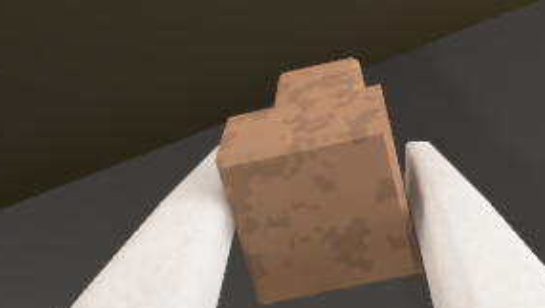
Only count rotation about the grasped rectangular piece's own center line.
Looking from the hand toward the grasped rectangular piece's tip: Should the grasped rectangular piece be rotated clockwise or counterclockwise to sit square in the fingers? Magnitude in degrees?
13.3 degrees clockwise
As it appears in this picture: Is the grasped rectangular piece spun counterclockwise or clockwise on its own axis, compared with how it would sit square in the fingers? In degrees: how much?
13.3 degrees counterclockwise
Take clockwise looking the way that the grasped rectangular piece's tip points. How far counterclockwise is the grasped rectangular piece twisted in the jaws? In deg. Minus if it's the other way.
13.3
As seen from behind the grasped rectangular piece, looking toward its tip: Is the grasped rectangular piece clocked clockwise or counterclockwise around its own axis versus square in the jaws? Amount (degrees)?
13.3 degrees counterclockwise
